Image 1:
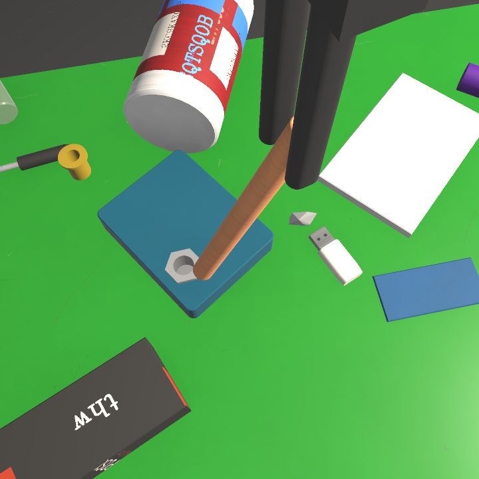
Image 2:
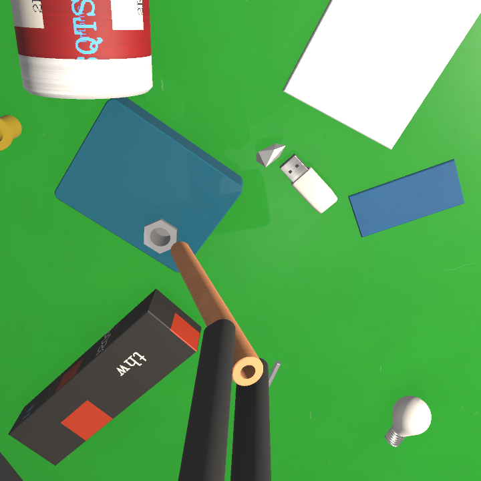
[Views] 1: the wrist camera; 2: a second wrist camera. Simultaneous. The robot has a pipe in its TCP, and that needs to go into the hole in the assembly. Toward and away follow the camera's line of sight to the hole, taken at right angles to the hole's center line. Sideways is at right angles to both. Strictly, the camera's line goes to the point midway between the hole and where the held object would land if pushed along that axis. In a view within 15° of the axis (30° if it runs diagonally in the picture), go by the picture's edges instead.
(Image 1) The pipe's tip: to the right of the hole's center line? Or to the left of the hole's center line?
Right
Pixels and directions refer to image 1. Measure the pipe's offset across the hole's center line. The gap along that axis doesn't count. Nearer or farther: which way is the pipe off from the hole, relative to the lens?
Nearer
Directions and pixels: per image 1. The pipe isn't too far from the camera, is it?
No, it isn't.
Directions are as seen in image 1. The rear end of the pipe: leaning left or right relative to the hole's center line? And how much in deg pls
19° right
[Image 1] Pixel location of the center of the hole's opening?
(183, 265)
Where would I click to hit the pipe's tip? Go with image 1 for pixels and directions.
(202, 270)
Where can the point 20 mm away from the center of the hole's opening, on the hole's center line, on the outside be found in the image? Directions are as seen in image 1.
(179, 252)
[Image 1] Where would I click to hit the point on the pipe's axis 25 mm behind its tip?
(215, 253)
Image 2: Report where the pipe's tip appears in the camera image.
(180, 250)
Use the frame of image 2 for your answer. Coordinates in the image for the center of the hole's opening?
(160, 237)
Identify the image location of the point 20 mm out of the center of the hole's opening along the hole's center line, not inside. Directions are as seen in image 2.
(153, 251)
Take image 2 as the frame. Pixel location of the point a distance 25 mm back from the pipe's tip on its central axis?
(188, 265)
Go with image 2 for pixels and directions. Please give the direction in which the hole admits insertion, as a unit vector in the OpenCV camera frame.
[0.03, -0.42, 0.91]
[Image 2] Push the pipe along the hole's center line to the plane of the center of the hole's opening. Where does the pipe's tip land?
(182, 244)
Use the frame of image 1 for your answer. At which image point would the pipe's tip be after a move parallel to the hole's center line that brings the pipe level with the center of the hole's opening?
(203, 276)
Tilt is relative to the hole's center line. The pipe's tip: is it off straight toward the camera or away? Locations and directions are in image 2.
Away, by 13°.
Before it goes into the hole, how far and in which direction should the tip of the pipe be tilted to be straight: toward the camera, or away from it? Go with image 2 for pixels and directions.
13° toward the camera
